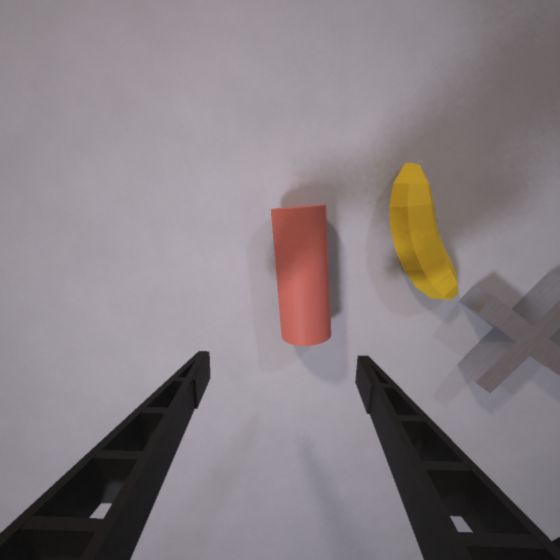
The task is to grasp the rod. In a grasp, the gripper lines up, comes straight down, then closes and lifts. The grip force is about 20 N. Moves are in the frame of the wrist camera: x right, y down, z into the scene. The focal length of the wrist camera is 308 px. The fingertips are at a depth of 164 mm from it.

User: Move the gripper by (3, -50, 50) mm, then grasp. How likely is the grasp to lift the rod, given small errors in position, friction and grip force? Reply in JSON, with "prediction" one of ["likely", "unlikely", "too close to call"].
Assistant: {"prediction": "too close to call"}
